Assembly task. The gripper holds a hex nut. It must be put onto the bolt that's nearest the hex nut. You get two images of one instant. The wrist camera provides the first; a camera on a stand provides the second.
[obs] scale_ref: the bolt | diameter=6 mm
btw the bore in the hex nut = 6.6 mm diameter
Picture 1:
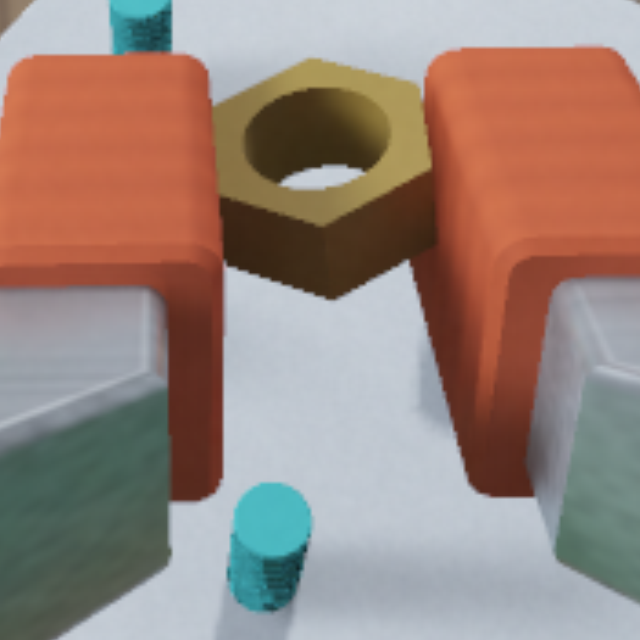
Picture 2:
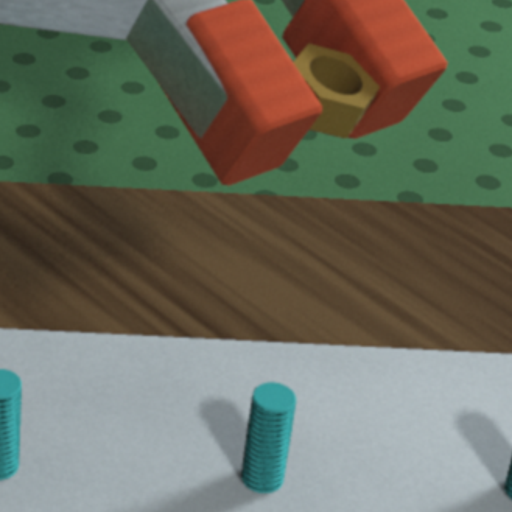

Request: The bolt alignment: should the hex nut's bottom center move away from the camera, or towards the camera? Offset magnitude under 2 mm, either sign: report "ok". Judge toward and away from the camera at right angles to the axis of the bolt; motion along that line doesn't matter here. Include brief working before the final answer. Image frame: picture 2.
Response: Picture 2: bottom at (317, 107), bolt at (274, 395)
Picture 1: bottom at (327, 215), bolt at (273, 519)
Let g be the gap along the axis, d the offset away from picture 2's camera, and s the offset to the right in picture 2
s ≈ 0.0 mm
In picture 2 it looks 33.6 mm out along the axis: 0.75 g + 0.66 d = 33.6
In picture 1 it looks 14.0 mm out along the axis: 0.31 g - 0.8 d + 0.51 s = 14.0
Solving: g = 44.9 mm, d = -0.1 mm
=> ok
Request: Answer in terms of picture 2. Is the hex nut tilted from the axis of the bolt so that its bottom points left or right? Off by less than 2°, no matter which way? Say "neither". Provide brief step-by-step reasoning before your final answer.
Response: Bottom at (317, 107)
10 mm back along its center line: (354, 43)
If it were straight, that would be at (329, 33)
The difference has a component of 26.6 px right
At about 8.95 px/mm, that's 26.6 / 8.95 = 3.0 mm
Its back end leans asin(3.0 / 10) = 17° that way, so its bottom points left
=> left
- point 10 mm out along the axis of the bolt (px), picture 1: (281, 472)
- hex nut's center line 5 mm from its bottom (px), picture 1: (316, 137)
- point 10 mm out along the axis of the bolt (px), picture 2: (283, 337)
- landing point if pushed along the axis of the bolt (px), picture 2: (274, 395)
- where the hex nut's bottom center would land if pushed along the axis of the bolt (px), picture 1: (273, 519)
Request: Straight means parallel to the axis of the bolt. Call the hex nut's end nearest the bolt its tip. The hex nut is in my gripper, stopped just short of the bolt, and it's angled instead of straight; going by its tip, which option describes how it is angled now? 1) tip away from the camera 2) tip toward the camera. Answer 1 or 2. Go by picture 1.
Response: 2
